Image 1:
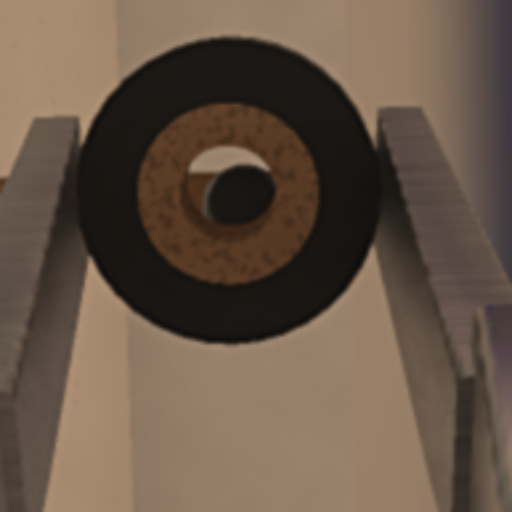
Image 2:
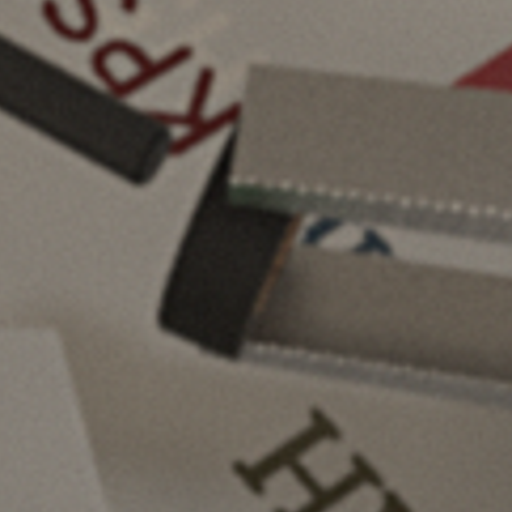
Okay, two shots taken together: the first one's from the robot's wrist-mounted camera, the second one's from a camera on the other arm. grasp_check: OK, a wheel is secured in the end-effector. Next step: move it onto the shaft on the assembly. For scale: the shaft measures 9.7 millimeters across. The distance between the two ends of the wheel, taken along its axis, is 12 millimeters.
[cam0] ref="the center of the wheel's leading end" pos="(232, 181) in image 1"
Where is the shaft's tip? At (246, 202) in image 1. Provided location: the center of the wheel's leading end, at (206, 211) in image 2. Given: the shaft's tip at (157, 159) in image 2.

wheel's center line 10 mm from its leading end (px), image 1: (228, 192)

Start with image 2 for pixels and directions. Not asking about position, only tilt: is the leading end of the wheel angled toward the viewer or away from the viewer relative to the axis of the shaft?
toward

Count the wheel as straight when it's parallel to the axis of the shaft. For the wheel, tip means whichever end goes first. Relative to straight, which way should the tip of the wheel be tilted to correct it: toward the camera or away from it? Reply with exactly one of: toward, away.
away

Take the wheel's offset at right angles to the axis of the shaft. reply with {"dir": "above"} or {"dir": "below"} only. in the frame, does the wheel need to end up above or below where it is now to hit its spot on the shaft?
{"dir": "above"}

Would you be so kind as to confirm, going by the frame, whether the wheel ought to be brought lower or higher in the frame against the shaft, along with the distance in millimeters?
Higher, 3.0 mm
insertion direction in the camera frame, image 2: [-0.82, -0.50, 0.28]
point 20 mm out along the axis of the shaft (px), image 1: (248, 199)
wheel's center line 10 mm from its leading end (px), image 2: (273, 239)

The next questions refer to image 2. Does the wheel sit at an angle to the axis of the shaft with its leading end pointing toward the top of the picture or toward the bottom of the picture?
down

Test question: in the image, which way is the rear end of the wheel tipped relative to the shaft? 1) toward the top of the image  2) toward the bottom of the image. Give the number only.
1
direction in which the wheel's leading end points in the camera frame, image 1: [0.03, -0.16, 0.99]
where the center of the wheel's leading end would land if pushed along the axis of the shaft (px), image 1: (232, 183)
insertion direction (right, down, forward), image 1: [-0.01, 0.00, 1.00]
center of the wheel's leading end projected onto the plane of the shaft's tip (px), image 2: (147, 178)
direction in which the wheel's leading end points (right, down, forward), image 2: [-0.90, -0.41, 0.18]
